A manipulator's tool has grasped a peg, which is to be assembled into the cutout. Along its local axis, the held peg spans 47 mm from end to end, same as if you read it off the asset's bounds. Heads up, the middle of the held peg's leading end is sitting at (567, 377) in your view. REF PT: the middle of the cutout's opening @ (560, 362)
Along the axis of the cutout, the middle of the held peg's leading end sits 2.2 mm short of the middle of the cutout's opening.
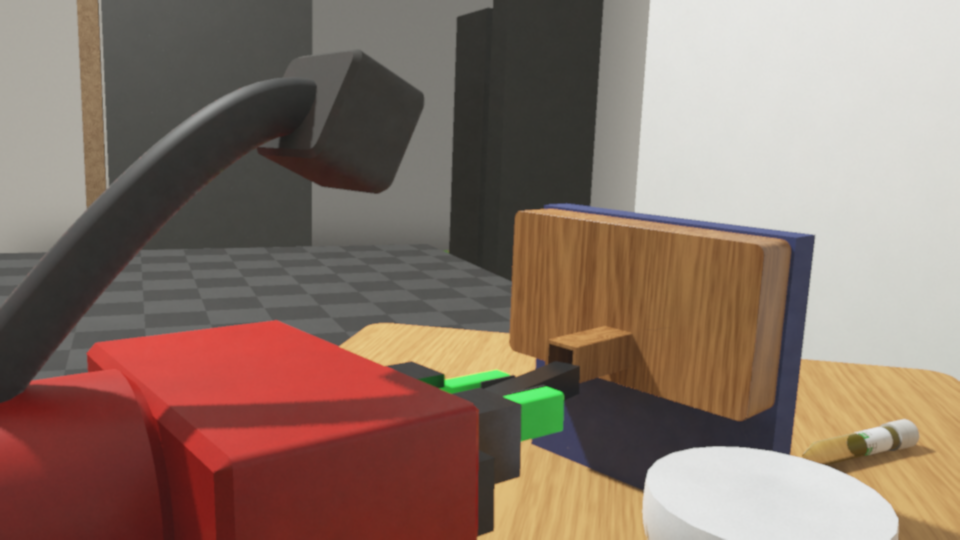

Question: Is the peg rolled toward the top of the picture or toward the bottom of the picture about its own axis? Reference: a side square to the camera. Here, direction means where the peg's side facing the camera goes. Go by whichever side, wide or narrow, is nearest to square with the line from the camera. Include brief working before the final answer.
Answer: Across its tip, its midline runs from (567, 391) to (567, 363)
Square to the camera, that would run from (573, 390) to (561, 364)
So it's rolled about 29° toward the bottom of the picture
So: Down

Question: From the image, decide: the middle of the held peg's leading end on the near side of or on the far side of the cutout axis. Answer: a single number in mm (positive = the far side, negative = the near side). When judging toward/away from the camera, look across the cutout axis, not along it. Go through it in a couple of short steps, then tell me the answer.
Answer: Tip at (567, 377), cutout at (560, 362)
Gap along the axis ≈ 2.2 mm
Pushed straight in, it lands at (571, 376)
Its miss has a component of 6.6 px to the near side
Scale that way ≈ 2.07 px/mm
Offset = 6.6 / 2.07 = 3.2 mm
So: -3.2

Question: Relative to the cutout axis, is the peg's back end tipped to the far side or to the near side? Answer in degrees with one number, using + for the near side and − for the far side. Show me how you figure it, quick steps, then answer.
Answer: If it were straight, the peg would be seen about 42° from end-on
It's seen about 34° from end-on
Its back end leans 42 - 34 = 8° to the near side, so its tip points to the far side
So: 8
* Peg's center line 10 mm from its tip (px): (552, 383)
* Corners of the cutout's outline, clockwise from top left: (548, 343), (573, 350), (571, 381), (547, 373)
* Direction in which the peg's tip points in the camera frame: [0.60, -0.11, 0.79]
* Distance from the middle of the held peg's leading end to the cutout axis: 6.7 mm
